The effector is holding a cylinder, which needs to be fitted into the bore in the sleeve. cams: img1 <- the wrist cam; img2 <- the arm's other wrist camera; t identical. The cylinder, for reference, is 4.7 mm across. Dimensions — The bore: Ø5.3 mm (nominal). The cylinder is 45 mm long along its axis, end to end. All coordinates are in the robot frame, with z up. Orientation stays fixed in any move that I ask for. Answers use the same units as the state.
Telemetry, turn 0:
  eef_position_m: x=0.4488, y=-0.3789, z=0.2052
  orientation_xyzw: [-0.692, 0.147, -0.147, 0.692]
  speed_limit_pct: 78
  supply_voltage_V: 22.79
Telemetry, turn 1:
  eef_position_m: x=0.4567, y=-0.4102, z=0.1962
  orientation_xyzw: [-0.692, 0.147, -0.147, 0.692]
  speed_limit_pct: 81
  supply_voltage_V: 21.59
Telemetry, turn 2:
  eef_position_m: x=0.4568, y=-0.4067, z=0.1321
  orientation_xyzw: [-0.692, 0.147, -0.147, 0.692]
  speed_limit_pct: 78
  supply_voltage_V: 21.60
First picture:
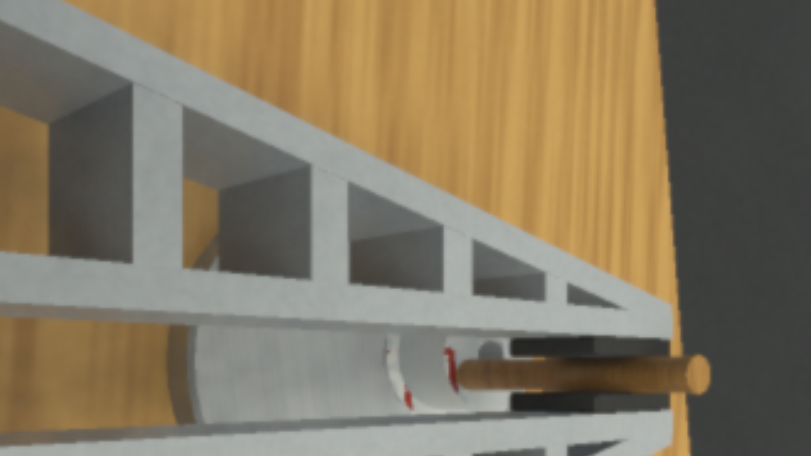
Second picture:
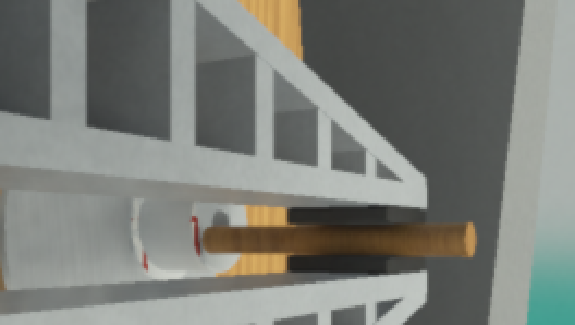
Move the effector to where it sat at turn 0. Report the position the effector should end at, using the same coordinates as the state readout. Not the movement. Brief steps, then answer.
Now at x=0.4568, y=-0.4067, z=0.1321
Move by x=-0.0080, y=0.0278, z=0.0731
x: 0.4568 - 0.0080 = 0.4488
y: -0.4067 + 0.0278 = -0.3789
z: 0.1321 + 0.0731 = 0.2052
Answer: x=0.4488, y=-0.3789, z=0.2052
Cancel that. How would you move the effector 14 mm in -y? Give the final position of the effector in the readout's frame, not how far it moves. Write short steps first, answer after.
Now at x=0.4568, y=-0.4067, z=0.1321
Move by x=0.0000, y=-0.0140, z=0.0000
x: 0.4568 + 0.0000 = 0.4568
y: -0.4067 - 0.0140 = -0.4207
z: 0.1321 + 0.0000 = 0.1321
Answer: x=0.4568, y=-0.4207, z=0.1321
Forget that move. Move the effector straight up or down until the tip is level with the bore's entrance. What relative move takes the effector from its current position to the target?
x=0.0000, y=0.0000, z=-0.0012
